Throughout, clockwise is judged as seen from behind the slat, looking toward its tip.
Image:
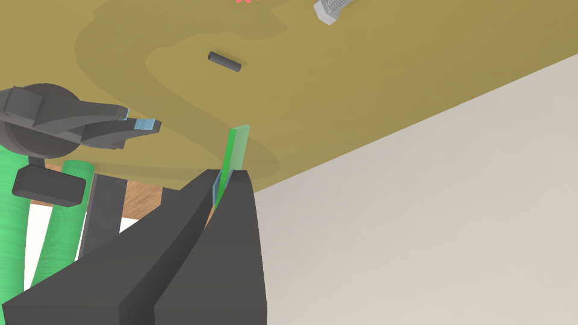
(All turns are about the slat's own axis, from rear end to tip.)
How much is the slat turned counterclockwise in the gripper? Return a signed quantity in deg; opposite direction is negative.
-10
